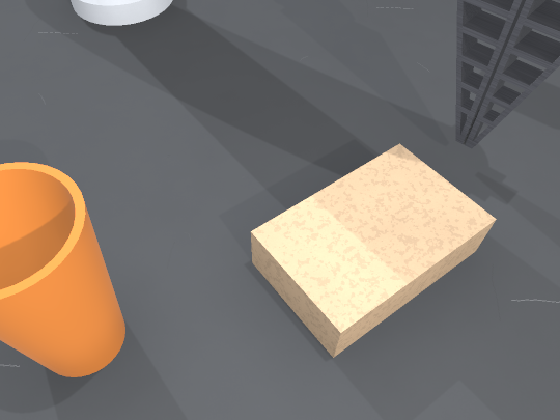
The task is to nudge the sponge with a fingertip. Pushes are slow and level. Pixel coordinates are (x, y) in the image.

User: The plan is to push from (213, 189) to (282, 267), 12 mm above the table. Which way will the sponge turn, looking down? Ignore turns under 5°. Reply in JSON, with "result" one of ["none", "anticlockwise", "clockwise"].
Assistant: {"result": "anticlockwise"}
